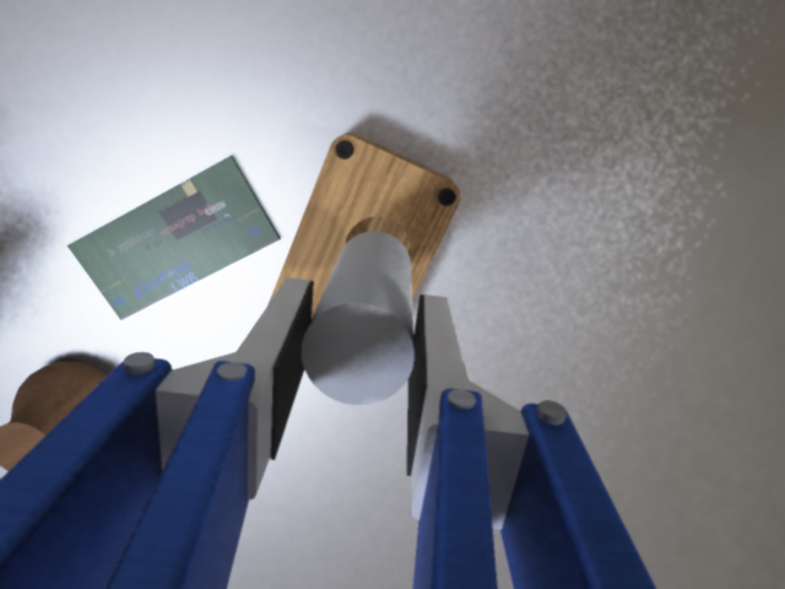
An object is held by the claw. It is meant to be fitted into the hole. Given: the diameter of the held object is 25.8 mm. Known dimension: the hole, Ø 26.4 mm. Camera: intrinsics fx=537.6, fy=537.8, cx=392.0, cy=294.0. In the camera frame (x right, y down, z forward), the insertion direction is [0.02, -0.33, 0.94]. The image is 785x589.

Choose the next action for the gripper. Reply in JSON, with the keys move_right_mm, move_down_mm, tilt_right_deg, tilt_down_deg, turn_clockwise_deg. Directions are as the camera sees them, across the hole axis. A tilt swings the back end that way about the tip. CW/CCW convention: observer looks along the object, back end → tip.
{"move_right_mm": 0.0, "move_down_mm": 0.0, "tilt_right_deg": 0, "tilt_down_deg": 0, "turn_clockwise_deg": 0}
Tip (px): (374, 267)
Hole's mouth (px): (377, 249)
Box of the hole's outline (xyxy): [344, 216, 411, 280]
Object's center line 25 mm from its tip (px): (370, 290)
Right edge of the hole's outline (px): (411, 249)
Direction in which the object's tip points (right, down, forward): [0.02, -0.33, 0.94]
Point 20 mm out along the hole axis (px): (375, 263)
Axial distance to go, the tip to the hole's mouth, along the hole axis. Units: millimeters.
Hard to tell when looking along the axis: probably 8 to 30 mm. A side view would help.
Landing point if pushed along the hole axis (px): (377, 249)
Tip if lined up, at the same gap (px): (374, 267)
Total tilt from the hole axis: 0°
